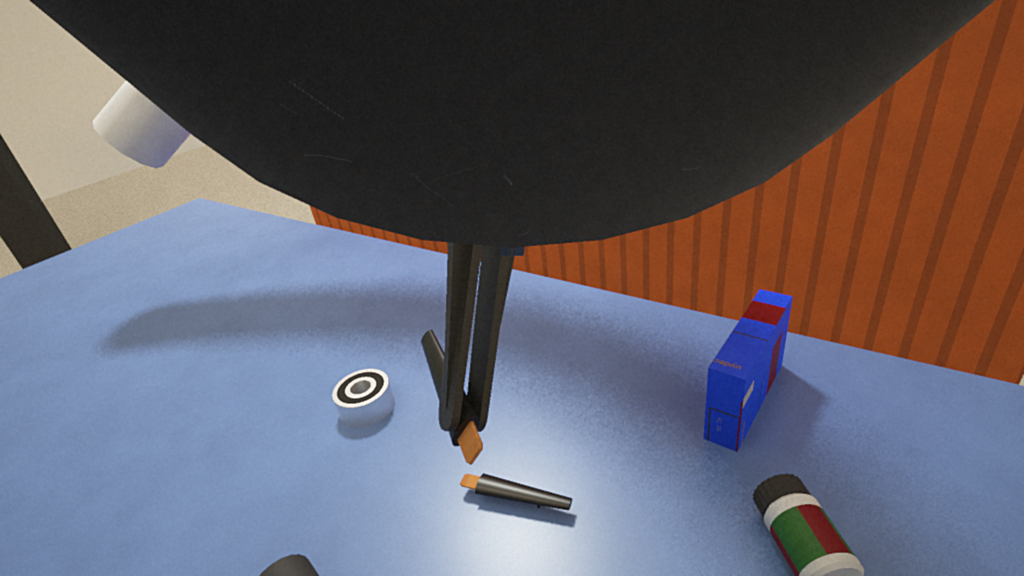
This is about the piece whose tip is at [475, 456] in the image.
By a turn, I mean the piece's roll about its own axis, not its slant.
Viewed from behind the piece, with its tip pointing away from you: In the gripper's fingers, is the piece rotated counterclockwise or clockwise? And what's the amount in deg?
13.2 deg counterclockwise

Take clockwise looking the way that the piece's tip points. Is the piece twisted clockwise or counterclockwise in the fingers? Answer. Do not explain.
counterclockwise

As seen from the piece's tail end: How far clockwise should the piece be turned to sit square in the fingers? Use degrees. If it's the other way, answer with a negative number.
13.2
